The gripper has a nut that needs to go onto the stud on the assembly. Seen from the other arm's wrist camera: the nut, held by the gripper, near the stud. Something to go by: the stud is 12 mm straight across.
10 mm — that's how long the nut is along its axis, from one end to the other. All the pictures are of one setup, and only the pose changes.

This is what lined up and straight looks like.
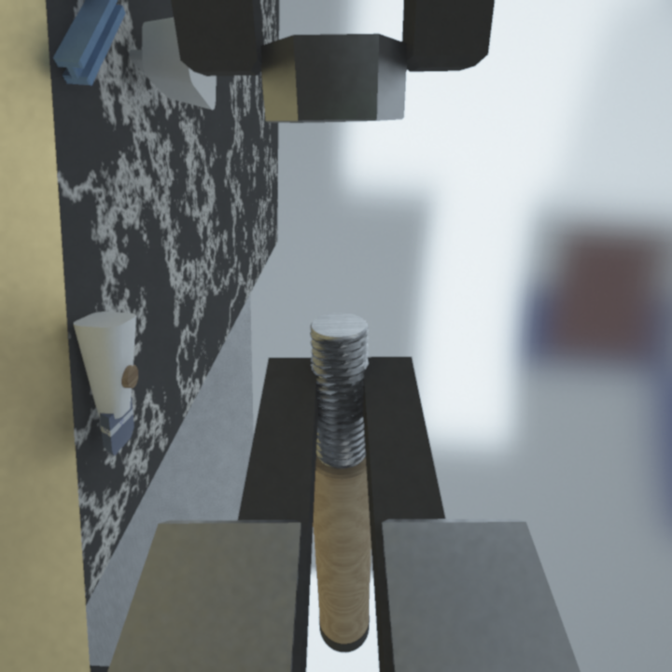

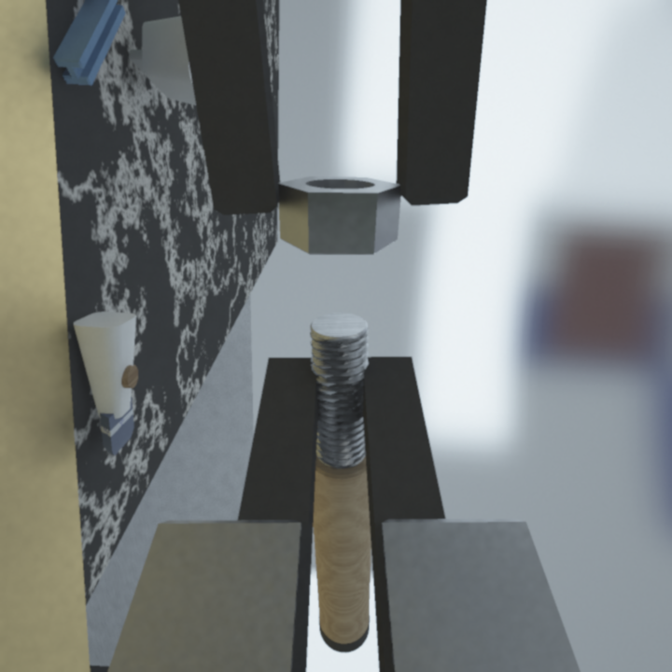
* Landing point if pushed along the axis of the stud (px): [340, 316]

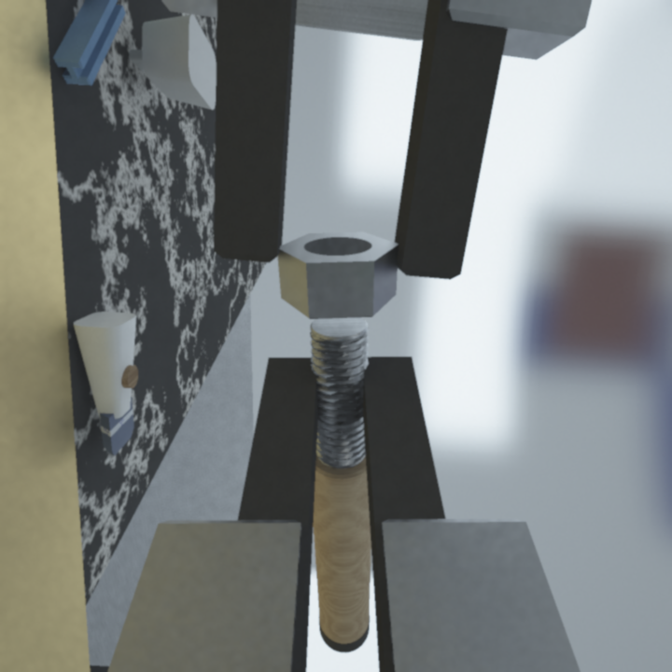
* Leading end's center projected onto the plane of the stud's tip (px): [339, 324]

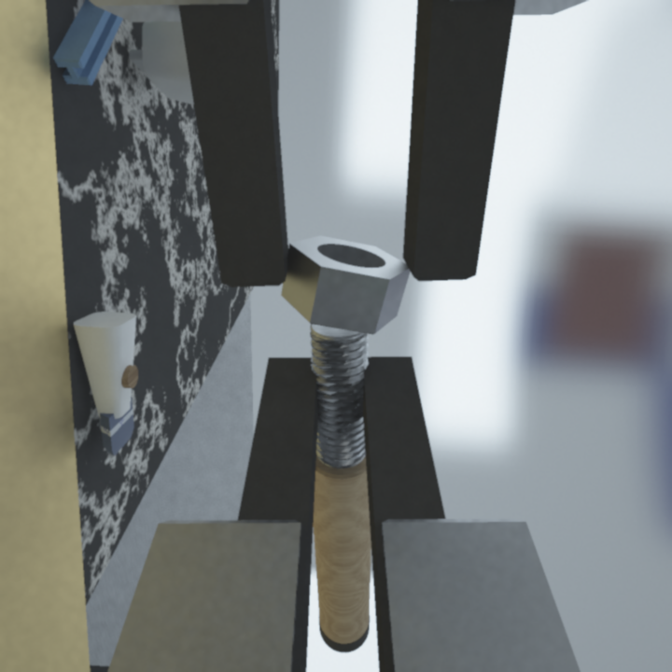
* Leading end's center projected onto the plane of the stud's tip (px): [340, 331]
